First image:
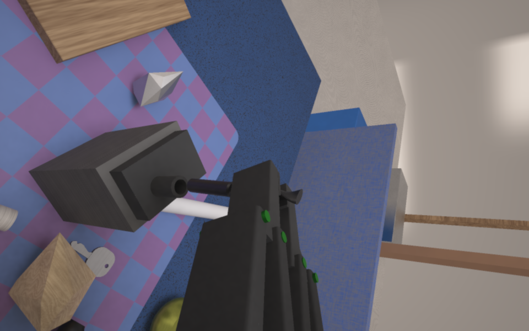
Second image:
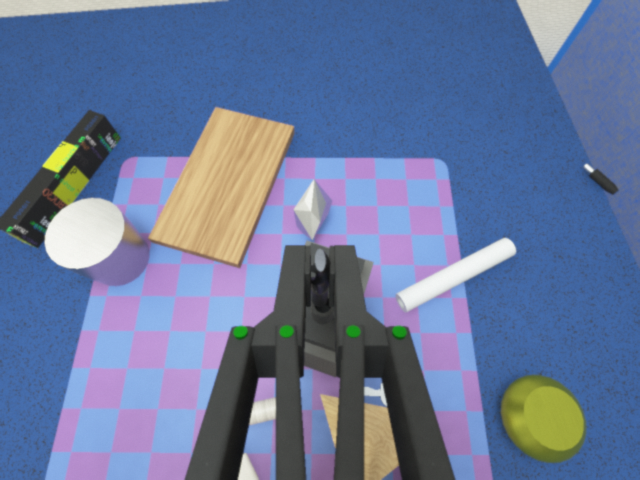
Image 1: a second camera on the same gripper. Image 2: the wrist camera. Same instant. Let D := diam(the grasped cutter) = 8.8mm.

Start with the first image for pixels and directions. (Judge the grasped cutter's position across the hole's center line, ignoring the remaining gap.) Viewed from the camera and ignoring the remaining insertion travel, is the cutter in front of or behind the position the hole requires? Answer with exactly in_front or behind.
in_front
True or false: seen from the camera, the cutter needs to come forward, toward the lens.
False
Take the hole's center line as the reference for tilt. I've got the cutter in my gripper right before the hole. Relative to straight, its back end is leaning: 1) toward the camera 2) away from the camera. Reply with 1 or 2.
1
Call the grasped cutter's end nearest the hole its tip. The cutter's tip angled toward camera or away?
away
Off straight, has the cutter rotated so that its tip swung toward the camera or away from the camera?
Away from the camera
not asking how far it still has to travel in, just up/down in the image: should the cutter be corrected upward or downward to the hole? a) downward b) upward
a
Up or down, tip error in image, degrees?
Up 4°
